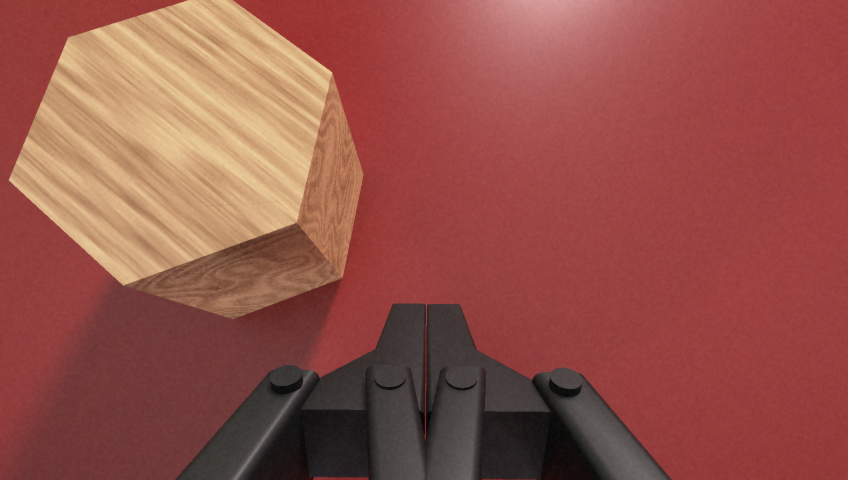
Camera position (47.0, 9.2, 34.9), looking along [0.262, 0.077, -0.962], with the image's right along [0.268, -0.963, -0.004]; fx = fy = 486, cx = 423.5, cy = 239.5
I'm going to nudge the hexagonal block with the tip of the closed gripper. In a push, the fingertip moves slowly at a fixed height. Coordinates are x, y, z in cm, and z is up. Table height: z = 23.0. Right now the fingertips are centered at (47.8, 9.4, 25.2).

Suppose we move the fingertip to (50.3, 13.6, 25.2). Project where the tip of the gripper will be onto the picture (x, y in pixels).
(271, 170)

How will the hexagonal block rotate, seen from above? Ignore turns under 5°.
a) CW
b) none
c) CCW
c
